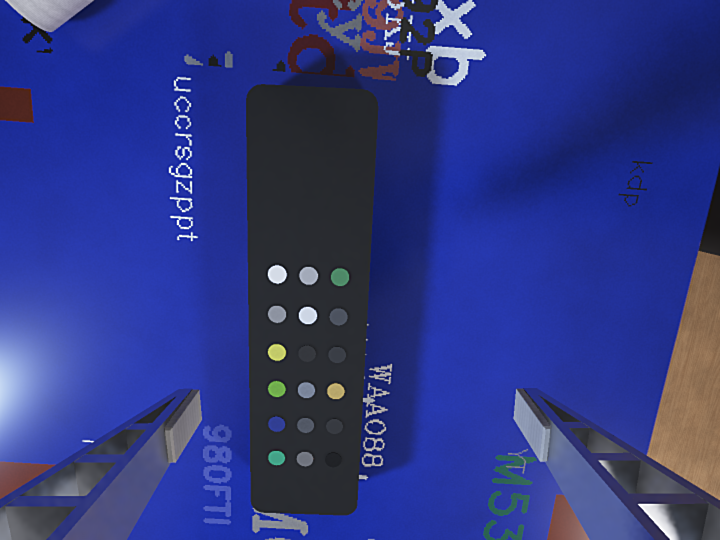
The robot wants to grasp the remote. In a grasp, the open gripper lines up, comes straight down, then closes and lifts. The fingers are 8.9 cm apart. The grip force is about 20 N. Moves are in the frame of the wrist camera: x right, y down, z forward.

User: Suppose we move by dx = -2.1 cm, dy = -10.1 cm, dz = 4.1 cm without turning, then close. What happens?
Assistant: It's held firmly, and lifts cleanly.

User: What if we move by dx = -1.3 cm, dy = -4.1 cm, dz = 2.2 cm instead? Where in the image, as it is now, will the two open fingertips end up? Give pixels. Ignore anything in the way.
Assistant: (184, 261) and (451, 260)

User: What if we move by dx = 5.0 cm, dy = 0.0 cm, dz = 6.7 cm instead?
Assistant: (371, 357) and (575, 356)

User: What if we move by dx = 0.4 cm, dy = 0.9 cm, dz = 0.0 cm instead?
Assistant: (215, 436) and (528, 435)

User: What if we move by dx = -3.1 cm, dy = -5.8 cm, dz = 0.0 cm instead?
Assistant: (93, 199) and (406, 199)
